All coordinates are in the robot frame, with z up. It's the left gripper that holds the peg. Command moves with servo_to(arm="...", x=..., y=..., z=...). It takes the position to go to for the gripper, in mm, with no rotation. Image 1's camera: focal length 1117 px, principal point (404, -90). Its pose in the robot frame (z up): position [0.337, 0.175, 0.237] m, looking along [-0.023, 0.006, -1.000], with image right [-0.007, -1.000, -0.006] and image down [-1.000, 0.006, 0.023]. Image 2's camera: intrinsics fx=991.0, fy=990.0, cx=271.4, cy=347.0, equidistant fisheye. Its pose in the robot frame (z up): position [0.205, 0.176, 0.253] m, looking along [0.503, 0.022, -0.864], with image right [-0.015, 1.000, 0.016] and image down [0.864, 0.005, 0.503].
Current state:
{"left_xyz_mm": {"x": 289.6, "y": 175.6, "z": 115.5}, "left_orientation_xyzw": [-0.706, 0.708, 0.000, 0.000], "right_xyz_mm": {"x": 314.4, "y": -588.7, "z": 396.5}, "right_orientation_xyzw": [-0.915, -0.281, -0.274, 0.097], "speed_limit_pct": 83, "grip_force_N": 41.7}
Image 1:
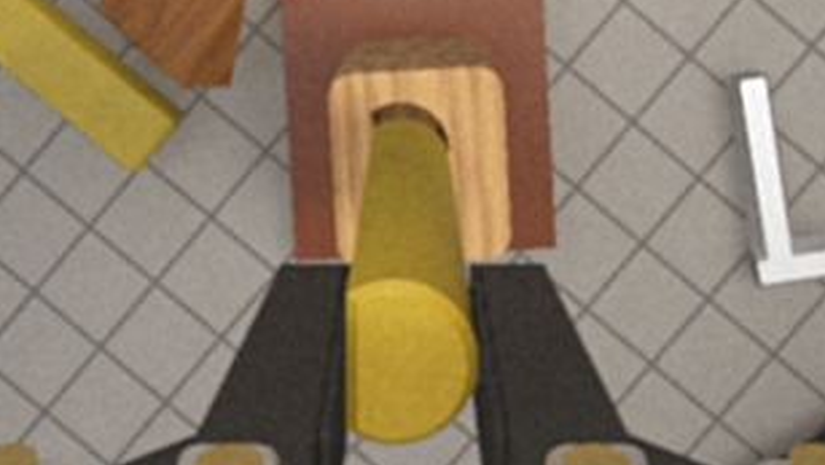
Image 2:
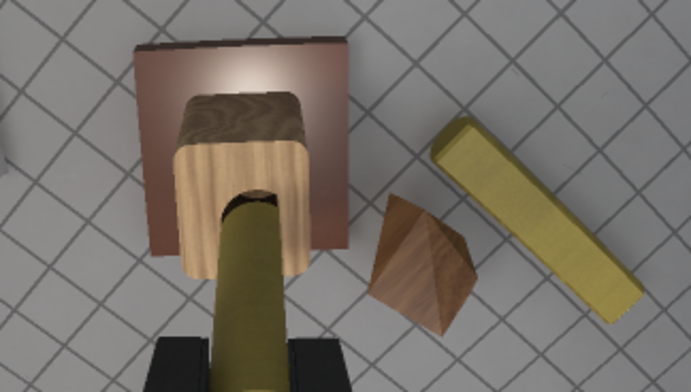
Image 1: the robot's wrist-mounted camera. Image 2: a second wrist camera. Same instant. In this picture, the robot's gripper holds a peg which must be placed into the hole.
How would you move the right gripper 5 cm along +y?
servo_to(arm="right", x=314.4, y=-538.7, z=396.5)

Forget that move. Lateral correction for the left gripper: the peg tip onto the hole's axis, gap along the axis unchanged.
servo_to(arm="left", x=290.5, y=175.7, z=115.5)
